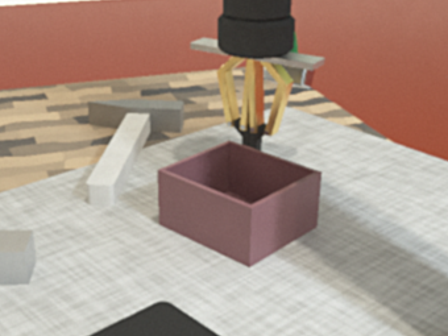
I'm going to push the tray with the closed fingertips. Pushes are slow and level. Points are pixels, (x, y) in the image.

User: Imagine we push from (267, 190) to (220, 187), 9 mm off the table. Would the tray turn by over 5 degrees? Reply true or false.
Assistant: true
